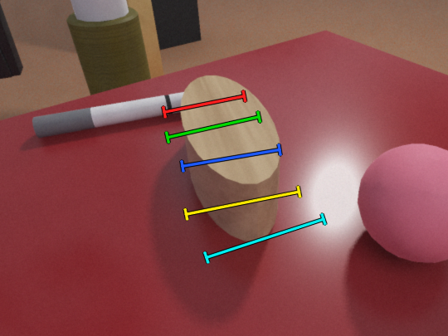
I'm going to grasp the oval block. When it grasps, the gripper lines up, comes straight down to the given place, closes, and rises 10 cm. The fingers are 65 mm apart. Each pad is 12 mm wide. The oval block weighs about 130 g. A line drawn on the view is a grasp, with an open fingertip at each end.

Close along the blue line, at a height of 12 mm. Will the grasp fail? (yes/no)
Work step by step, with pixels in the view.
Open fingertips: [182, 166] and [279, 149]
Way in: clear.
The fingers overlap it by 30 mm from their tips.
Width at the pads: 51 mm
Once gripped, the pads press on it head-on.
Weight: about 130 g
Center of mass: [227, 145], 2 mm horizontally from the middle of where it's gripped
The pads can hold that.
Answer: no
